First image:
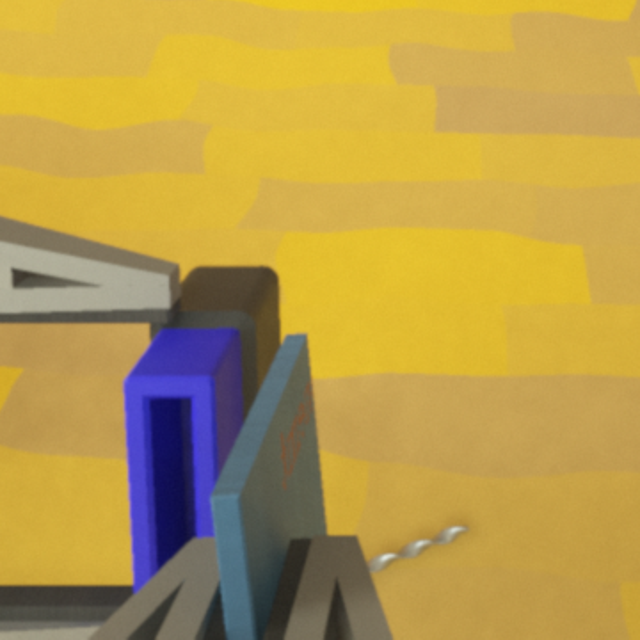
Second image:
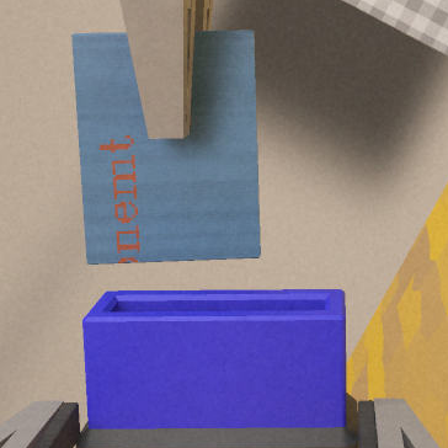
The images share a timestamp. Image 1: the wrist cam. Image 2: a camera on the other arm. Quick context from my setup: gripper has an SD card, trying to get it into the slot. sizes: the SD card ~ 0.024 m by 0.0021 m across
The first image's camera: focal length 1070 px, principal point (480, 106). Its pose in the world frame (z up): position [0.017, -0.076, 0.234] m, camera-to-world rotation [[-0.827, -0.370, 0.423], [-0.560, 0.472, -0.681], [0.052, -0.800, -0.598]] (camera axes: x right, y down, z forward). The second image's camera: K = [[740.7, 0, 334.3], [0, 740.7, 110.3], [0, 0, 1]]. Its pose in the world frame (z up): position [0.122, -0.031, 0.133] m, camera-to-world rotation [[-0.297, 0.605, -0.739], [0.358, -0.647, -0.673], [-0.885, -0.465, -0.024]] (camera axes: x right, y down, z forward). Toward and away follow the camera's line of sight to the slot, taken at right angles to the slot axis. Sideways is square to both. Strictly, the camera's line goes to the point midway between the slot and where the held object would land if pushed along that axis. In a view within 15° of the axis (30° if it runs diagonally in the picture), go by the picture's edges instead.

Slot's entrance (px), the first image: (174, 521)
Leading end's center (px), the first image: (308, 446)
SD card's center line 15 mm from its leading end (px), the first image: (283, 526)
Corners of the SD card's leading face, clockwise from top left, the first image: (286, 333), (307, 332), (330, 556), (309, 557)
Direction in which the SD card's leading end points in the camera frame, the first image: [-0.01, -0.15, 0.99]
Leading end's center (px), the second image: (175, 259)
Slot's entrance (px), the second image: (219, 302)
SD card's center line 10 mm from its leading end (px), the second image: (172, 190)
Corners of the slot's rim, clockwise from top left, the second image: (118, 296), (325, 295), (325, 308), (107, 310)
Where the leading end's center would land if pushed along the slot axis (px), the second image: (175, 264)
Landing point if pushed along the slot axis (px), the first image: (309, 443)

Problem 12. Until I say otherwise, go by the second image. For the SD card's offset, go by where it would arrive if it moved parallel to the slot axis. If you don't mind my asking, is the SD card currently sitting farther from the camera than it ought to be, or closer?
farther

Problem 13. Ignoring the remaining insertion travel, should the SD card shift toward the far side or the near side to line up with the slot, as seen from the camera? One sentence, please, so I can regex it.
It should shift toward the near side.

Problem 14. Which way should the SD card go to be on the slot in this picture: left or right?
right

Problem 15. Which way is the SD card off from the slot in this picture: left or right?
left

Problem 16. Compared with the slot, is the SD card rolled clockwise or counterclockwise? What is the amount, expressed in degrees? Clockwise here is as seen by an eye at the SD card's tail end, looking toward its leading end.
4° counterclockwise

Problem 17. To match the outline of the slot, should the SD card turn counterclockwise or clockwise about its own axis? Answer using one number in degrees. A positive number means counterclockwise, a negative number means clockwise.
-4

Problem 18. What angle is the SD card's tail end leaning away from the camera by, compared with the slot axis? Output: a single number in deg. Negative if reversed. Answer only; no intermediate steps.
-1

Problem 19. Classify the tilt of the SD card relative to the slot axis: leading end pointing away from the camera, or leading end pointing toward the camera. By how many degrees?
1° away

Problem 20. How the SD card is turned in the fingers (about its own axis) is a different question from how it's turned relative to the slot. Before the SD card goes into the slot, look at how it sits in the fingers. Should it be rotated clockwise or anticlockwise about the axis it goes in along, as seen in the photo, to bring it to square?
It should be rotated clockwise.

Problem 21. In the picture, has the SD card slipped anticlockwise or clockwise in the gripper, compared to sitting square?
anticlockwise
